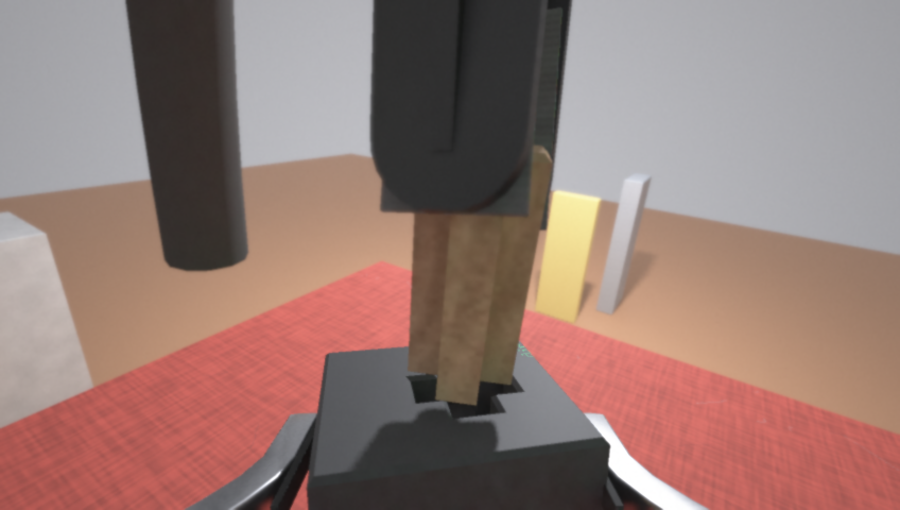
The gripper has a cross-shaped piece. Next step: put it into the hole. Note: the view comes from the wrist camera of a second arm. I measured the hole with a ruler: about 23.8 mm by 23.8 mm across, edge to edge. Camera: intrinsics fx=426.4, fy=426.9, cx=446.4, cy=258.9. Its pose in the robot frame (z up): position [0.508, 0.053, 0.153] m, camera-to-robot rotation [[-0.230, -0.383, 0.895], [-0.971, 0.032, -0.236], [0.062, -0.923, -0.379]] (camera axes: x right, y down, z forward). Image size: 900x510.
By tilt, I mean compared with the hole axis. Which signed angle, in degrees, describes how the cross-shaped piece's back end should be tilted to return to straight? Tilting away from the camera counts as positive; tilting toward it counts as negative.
+13°
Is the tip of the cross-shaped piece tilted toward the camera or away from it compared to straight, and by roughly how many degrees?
Away from the camera, 13°
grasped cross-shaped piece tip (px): [459, 369]
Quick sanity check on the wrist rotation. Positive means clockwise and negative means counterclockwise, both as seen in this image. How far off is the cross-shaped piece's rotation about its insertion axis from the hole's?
18°
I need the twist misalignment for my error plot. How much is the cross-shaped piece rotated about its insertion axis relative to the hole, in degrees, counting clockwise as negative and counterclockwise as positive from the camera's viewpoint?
-18°
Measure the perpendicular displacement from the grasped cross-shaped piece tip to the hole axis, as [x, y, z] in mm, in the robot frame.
[5.7, -2.6, -0.8]
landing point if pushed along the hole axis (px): [459, 398]
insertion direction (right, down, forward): [-0.01, 0.97, 0.24]
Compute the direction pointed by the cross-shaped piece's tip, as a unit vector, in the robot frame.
[0.08, -0.01, -1.00]
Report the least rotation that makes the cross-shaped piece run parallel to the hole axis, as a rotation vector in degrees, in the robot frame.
[0, 14, 0]
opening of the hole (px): [463, 383]
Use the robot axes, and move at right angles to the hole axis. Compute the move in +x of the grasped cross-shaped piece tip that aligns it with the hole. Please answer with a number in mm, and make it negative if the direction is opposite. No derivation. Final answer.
5.7
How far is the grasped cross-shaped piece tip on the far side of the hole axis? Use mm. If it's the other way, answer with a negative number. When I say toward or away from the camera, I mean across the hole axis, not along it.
-6.2
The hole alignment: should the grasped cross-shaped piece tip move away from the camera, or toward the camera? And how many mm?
away, 6.2 mm
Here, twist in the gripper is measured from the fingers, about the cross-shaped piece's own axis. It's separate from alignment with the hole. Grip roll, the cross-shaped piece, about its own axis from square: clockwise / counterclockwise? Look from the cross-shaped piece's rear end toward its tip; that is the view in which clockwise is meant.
counterclockwise
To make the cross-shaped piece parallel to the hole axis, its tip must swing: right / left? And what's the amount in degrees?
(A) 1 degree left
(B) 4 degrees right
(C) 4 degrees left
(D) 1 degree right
B
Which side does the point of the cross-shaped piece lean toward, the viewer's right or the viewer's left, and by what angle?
The viewer's left, 4°
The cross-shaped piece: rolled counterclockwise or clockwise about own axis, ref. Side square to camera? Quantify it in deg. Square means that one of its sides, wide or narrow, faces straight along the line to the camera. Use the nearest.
0 degrees
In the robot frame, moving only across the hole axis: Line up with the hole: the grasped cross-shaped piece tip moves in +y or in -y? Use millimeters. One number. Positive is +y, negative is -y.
-2.6
